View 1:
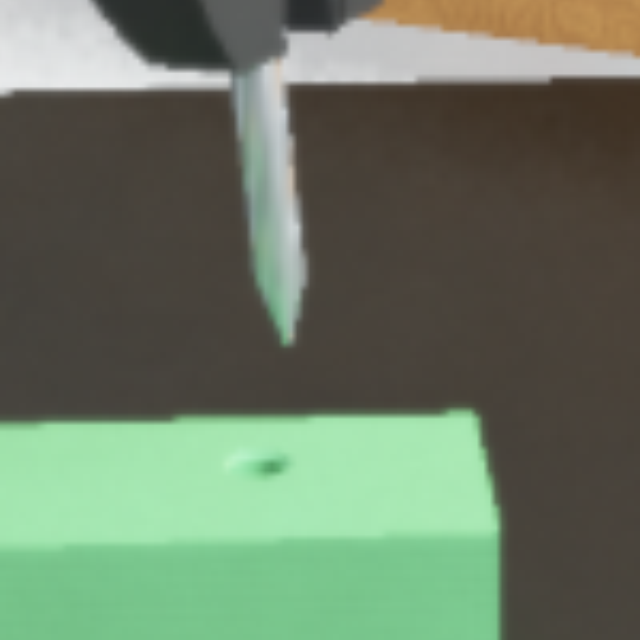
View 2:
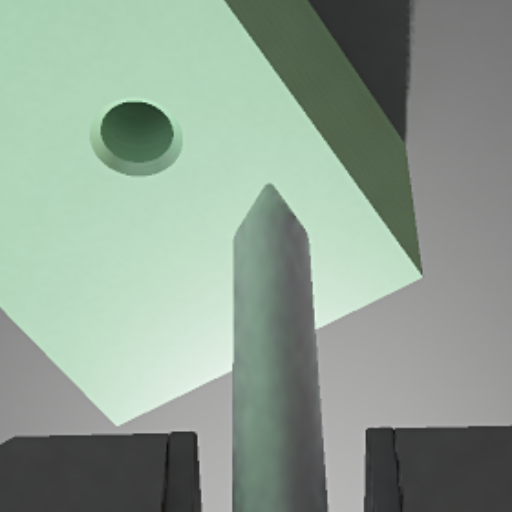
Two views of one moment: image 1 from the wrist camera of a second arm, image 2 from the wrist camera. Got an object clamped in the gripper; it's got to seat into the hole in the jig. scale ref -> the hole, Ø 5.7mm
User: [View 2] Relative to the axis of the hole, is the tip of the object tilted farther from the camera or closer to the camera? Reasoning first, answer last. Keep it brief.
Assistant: If it were straight, the object would be seen about 35° from end-on
It's seen about 30° from end-on
Its tail end leans 35 - 30 = 5° closer to the camera, so its tip points farther from the camera
=> Farther

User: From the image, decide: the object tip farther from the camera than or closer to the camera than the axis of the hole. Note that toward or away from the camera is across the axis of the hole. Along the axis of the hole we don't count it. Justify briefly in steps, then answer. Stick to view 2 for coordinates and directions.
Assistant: View 2: tip at [269, 188], hole at [136, 137]
View 1: tip at [287, 344], hole at [257, 463]
Let g be the gap along the axis, d the offset away from view 2's camera, and s the offset to the right in view 2
s ≈ 10.1 mm
In view 2 it looks 2.5 mm out along the axis: 0.55 g + 0.83 d - 0.06 s = 2.5
In view 1 it looks 12.7 mm out along the axis: 0.92 g - 0.23 d + 0.32 s = 12.7
Solving: g = 9.6 mm, d = -2.6 mm
=> Closer
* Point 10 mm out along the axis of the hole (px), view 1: [254, 375]
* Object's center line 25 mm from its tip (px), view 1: [261, 115]
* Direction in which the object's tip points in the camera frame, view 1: [0.04, 0.89, 0.45]
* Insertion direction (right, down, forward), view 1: [-0.04, 0.87, 0.49]
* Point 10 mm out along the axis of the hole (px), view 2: [129, 213]
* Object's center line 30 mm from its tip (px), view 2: [278, 441]
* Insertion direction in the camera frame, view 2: [-0.06, -0.68, 0.73]
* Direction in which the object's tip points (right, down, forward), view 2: [-0.07, -0.61, 0.79]
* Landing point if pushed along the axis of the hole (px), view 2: [267, 116]
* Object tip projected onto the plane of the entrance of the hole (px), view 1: [290, 427]
